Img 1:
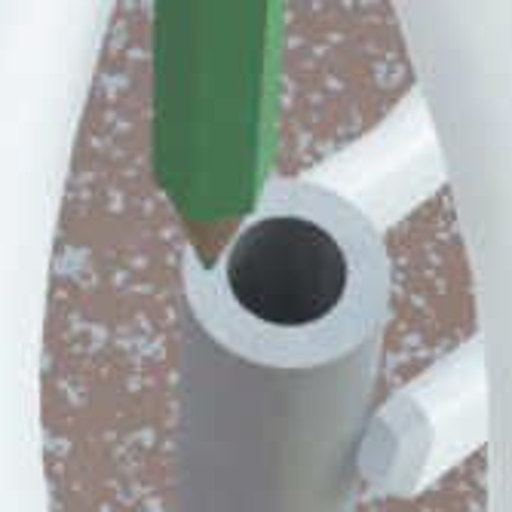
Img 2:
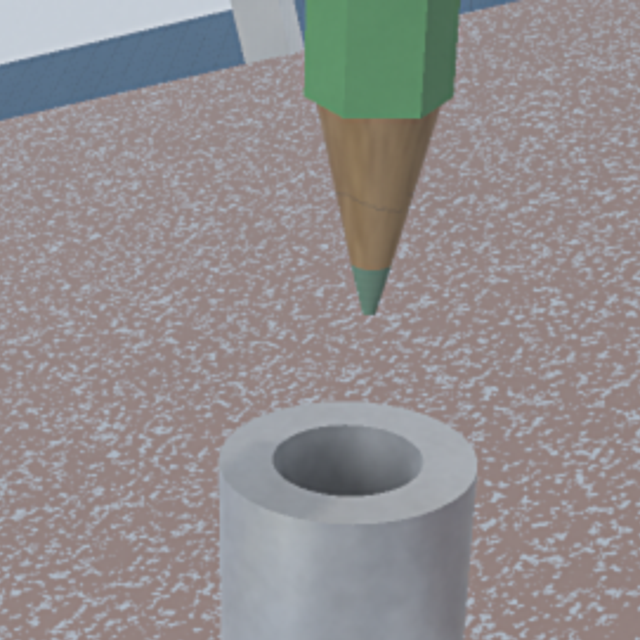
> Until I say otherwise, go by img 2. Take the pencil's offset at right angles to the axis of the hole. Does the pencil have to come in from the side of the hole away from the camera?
Yes
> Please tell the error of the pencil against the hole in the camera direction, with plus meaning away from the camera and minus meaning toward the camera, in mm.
+6.4 mm
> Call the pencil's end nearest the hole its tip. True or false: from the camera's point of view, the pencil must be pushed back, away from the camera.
False
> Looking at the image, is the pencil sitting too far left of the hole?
No
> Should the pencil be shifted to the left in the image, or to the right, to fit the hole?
It should be shifted to the left.
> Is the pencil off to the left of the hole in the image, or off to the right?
It's off to the right.
